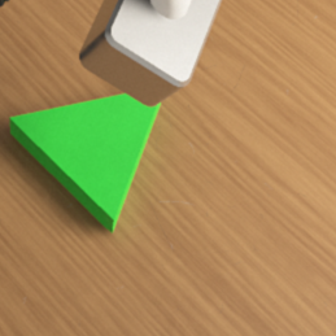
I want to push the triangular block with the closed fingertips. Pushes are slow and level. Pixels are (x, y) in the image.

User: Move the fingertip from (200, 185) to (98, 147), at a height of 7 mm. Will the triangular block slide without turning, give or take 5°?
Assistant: Yes.
